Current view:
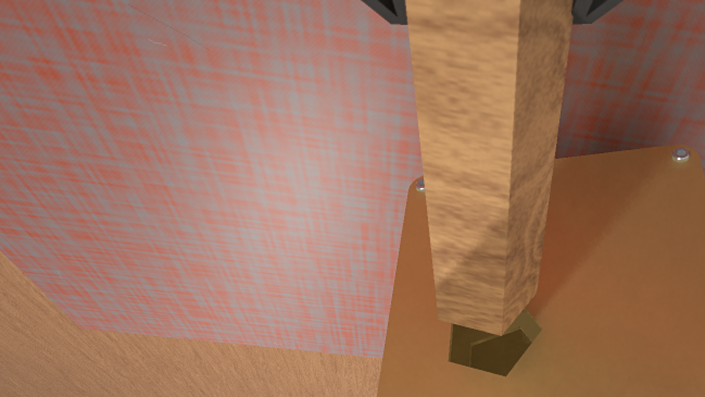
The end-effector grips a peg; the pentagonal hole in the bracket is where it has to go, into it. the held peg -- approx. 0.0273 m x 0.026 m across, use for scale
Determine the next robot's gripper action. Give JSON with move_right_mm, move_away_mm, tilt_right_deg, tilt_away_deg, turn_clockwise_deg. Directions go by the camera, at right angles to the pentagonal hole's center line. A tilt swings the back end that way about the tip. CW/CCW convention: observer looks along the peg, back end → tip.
{"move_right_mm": -1.8, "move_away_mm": -5.3, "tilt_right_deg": -13, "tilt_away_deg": -2, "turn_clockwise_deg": 4}
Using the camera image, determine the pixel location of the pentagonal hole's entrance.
(491, 331)
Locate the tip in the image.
(483, 293)
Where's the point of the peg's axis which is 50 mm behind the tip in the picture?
(484, 134)
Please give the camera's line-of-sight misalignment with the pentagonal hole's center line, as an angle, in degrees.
30°
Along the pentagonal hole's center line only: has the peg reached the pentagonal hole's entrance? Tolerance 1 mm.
No
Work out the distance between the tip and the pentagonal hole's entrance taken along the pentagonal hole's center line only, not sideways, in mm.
11 mm
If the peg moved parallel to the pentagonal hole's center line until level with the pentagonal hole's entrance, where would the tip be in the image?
(491, 314)
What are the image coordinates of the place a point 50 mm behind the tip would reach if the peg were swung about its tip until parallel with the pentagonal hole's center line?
(429, 156)
